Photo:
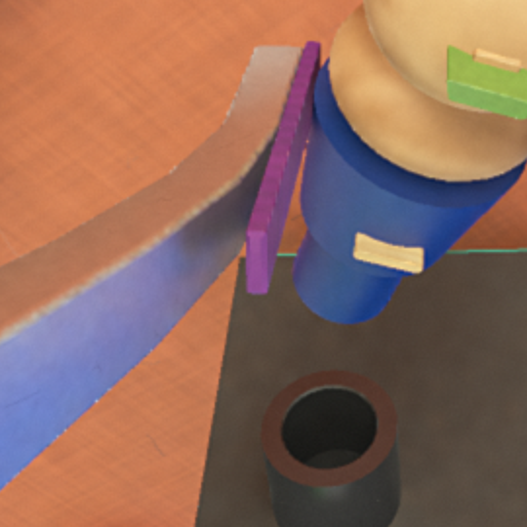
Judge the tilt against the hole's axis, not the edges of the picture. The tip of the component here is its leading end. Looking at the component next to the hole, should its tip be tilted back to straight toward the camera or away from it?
Its tip should be tilted back toward the camera.
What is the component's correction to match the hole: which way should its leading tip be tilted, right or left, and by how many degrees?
Right, 19 degrees
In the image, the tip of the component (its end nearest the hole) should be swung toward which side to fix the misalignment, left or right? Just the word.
right
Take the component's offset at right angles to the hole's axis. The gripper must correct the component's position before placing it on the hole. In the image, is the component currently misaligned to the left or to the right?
To the right
